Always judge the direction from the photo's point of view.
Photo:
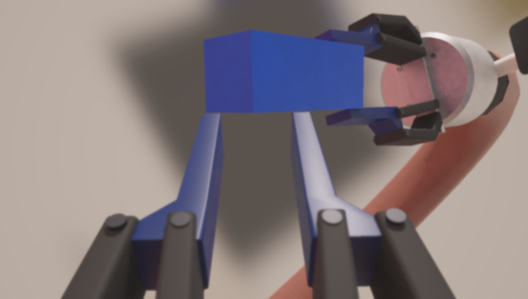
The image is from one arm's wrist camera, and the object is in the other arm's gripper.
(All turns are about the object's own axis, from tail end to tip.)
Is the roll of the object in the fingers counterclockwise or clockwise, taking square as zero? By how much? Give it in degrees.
Clockwise, 16.2 deg
